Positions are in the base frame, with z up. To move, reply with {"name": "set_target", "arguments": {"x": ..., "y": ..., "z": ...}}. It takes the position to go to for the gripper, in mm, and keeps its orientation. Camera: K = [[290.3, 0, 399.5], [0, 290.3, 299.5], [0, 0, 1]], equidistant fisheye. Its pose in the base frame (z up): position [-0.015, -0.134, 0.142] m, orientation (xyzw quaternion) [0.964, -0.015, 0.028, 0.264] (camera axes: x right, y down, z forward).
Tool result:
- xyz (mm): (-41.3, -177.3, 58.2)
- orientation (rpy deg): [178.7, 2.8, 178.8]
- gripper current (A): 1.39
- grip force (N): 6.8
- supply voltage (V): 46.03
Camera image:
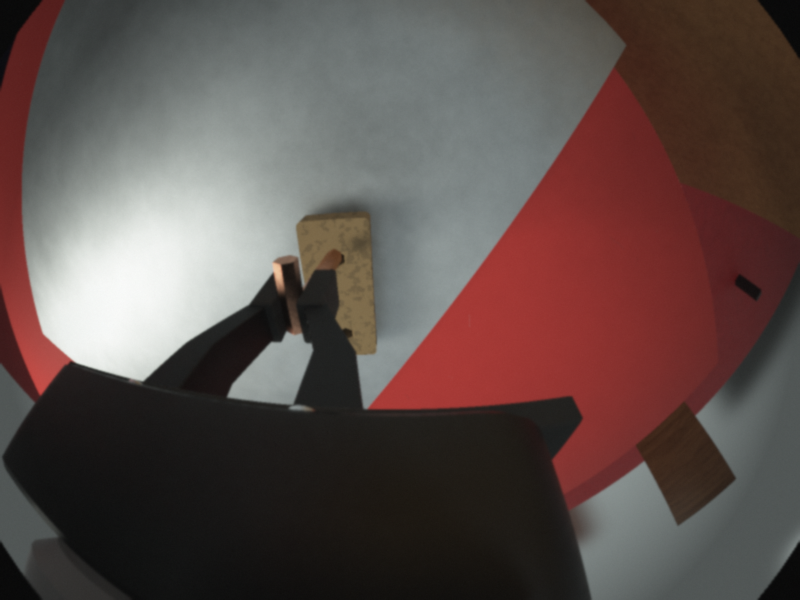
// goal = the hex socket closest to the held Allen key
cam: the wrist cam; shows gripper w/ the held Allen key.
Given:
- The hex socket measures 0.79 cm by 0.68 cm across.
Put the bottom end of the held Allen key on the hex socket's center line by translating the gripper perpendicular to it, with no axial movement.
{"name": "set_target", "arguments": {"x": -41.3, "y": -181.5, "z": 58.2}}
